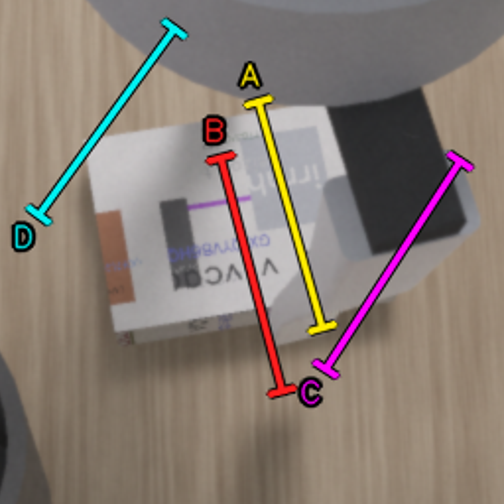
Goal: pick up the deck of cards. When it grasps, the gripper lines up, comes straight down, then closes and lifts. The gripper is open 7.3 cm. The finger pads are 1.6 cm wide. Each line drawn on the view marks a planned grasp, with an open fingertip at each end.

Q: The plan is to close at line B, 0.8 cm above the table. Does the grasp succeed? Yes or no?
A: No
